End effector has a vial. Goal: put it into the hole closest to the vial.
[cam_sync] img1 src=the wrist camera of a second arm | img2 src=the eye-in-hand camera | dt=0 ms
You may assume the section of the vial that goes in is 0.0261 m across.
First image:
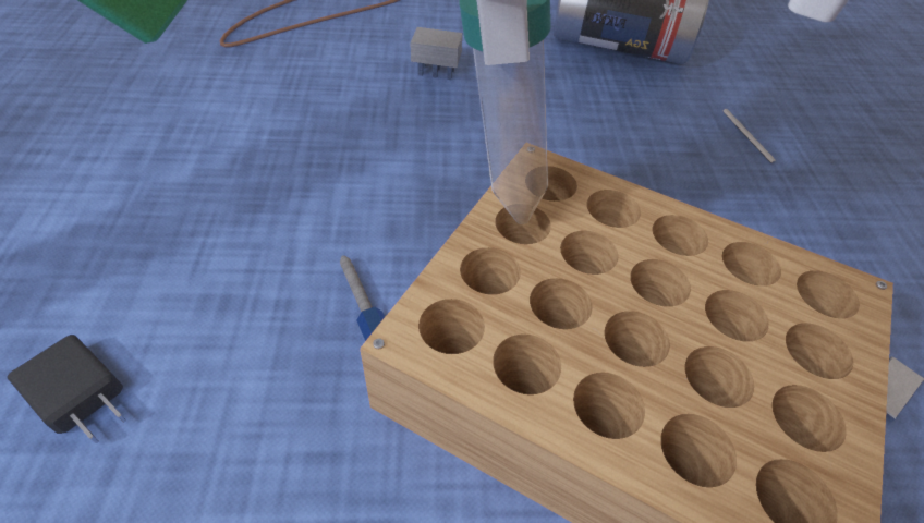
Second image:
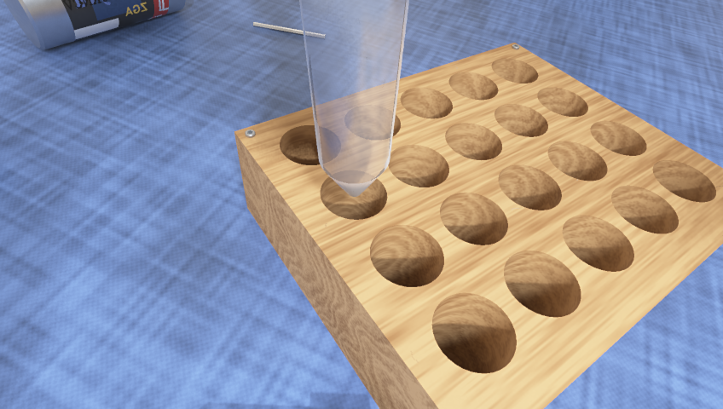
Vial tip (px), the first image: [522, 219]
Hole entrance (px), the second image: [353, 193]
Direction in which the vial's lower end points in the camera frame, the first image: [0.13, 0.63, 0.77]
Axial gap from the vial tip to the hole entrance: 2.8 mm
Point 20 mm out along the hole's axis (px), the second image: [358, 157]
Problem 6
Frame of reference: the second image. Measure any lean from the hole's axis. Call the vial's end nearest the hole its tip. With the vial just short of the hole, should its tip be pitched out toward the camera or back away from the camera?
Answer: Out toward the camera
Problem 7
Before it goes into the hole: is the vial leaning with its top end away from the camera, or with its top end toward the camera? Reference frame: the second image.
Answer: toward
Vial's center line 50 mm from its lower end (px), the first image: [515, 137]
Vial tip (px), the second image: [354, 190]
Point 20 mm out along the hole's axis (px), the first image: [528, 193]
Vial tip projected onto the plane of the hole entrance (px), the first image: [521, 223]
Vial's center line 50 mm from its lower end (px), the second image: [354, 99]
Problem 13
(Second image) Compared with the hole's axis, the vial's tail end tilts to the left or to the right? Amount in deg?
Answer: Left, 4°
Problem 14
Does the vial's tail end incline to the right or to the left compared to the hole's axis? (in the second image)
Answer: Left
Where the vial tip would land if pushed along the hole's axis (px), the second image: [353, 194]
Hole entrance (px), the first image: [523, 223]
